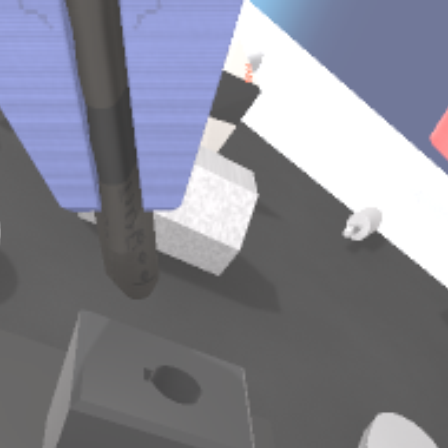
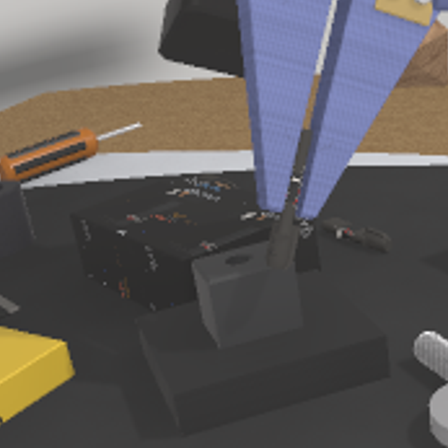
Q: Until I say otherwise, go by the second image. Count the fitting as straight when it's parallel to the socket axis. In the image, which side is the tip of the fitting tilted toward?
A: Left
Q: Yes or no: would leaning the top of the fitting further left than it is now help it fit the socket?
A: yes
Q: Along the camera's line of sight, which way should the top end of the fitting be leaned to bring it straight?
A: Toward the camera
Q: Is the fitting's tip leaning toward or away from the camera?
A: It's leaning toward the camera.
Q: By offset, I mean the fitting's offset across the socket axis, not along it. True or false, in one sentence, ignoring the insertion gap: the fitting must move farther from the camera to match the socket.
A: True, it must move farther from the camera.
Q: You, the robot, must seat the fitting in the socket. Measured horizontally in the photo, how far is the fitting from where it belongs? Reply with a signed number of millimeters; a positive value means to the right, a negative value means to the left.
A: +10 mm
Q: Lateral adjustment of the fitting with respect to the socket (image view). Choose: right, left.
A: Left
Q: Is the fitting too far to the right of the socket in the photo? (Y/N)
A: Y
